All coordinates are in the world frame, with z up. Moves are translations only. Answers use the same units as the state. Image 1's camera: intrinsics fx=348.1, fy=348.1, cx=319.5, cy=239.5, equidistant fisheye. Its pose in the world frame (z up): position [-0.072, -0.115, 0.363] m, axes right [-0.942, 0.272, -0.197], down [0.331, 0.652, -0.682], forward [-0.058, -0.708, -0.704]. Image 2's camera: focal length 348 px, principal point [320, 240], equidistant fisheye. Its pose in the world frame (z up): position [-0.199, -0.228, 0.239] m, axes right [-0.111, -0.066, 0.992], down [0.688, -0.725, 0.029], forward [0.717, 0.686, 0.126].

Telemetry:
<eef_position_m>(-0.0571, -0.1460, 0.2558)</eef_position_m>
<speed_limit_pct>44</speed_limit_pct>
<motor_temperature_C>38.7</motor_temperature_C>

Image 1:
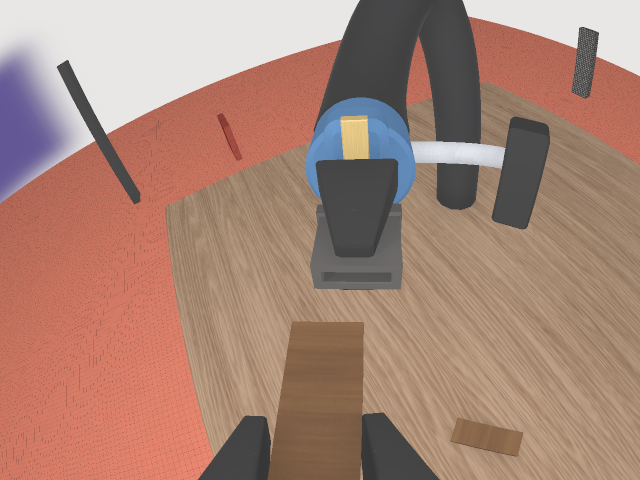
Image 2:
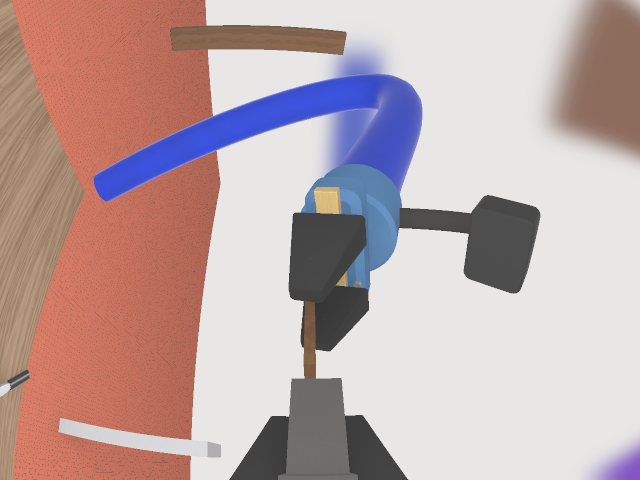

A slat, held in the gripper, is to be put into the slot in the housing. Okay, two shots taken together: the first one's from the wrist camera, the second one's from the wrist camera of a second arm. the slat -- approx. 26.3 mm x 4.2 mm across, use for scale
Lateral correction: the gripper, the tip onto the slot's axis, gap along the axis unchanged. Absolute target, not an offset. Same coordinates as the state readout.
(-0.0662, -0.1425, 0.2573)
